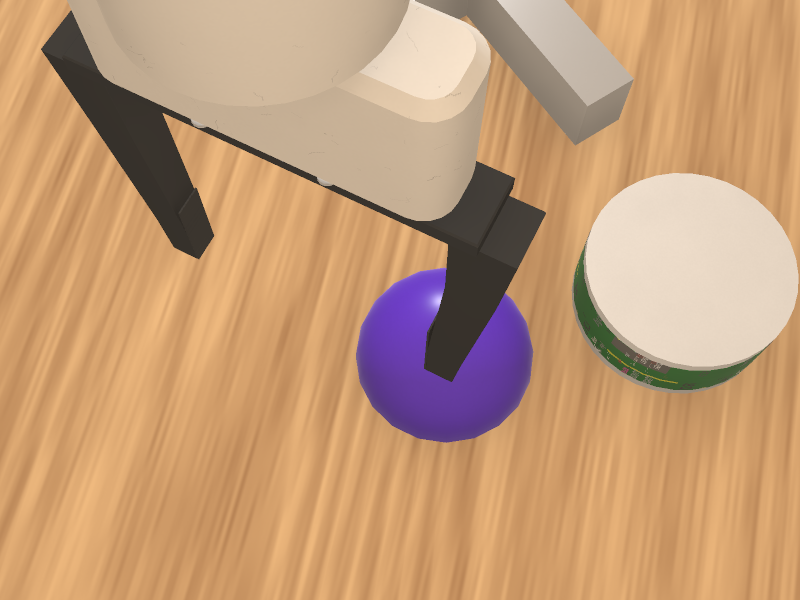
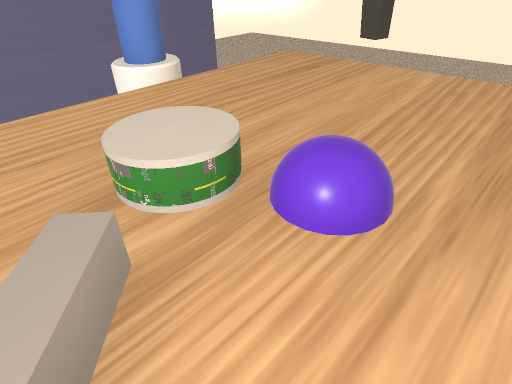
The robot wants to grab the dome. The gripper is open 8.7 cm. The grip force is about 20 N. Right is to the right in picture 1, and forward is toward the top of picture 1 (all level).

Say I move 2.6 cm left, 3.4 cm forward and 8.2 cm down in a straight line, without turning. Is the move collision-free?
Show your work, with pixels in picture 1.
Path of the gripper's tip: (316, 300) to (272, 300)
Height above the table: 8.6 cm to 0.3 cm
After 6.0 cm, a finger hits the dome at (412, 347).
Answer: No.
